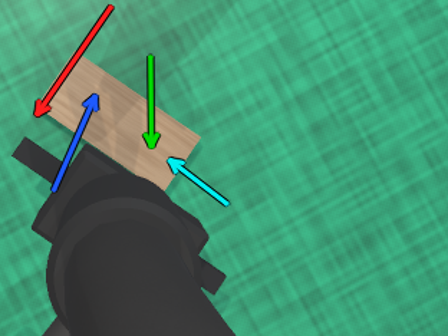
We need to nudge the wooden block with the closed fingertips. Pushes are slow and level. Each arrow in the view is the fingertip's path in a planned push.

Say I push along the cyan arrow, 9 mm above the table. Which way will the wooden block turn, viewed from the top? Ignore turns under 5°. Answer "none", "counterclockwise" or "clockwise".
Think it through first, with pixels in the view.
The push goes from [226, 203] to [170, 160].
In the view, it goes mostly left.
The center of mass is at [118, 120].
The push's line passes through the center of mass.
Pushing left, through the center of mass, slides it with almost no turn.
Answer: none
